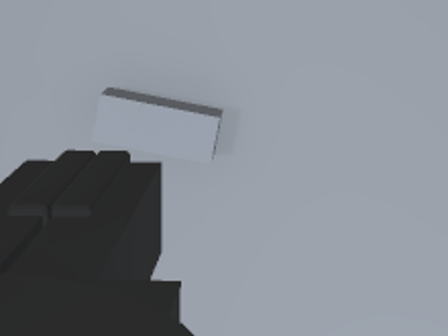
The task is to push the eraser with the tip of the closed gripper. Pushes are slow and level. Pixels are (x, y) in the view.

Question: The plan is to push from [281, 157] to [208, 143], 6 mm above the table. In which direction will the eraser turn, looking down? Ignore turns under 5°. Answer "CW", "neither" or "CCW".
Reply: neither
